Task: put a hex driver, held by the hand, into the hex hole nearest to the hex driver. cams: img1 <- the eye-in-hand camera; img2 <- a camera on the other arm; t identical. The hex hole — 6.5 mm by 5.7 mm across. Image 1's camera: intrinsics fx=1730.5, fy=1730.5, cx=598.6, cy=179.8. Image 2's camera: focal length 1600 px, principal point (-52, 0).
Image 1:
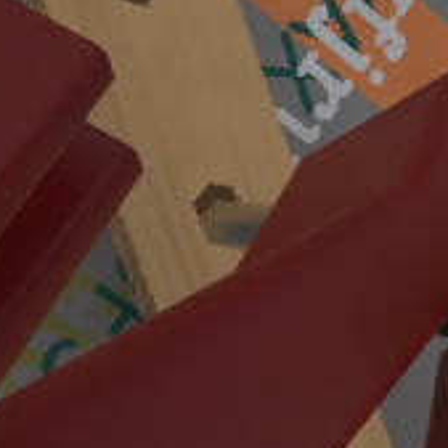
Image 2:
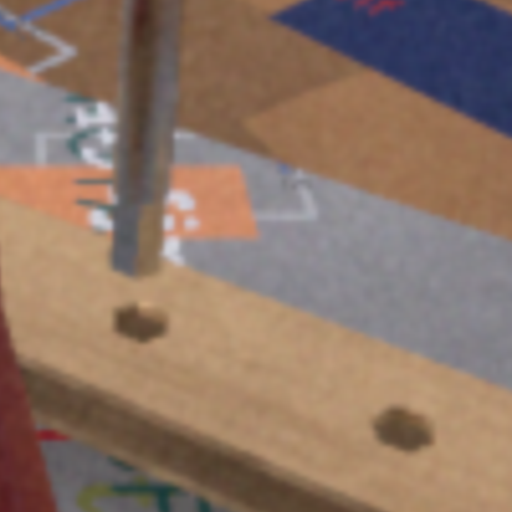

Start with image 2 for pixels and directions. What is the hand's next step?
Twist the hex driver 4° counterclockwise, as seen from its tail end. Move the hex driver 1 mm right and 3 mm farther from the camera. Then push it straight in.
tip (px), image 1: (222, 224)
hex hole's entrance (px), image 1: (218, 207)
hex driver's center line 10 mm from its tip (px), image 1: (250, 227)
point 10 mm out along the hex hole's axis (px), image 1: (244, 210)
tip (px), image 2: (135, 264)
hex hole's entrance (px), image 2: (140, 321)
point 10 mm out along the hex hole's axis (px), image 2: (145, 250)
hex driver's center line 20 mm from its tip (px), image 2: (146, 107)
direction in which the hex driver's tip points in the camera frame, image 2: [0.00, 0.87, 0.49]
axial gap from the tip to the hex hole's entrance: 11 mm
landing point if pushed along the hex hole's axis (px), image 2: (130, 340)
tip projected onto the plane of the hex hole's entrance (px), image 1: (195, 220)
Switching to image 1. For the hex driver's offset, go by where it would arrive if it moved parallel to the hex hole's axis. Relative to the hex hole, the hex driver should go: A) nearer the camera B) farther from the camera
B
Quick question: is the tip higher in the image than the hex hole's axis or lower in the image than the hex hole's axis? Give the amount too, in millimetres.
2 mm lower
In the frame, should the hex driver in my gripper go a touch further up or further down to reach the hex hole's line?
up
